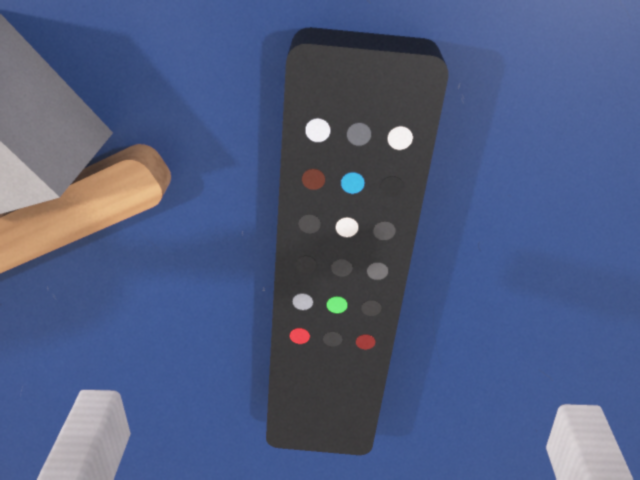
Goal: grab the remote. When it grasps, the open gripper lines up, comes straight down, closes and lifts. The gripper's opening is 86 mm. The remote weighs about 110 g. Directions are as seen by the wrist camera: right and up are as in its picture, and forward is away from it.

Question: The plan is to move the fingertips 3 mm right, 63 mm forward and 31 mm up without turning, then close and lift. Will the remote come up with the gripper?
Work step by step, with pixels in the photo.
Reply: Open fingertips: (201, 254) and (481, 260)
Their height above the table: 29 mm
Way in: clear.
Between the pads: nothing. They close 11 mm short of it.
Answer: No

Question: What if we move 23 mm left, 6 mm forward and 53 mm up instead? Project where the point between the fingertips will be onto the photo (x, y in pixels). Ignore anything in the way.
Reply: (227, 160)

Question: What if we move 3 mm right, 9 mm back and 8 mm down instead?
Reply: (352, 475)

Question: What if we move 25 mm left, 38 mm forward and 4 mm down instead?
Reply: (237, 392)

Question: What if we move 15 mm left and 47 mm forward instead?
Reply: (277, 369)

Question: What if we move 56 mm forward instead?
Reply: (331, 362)
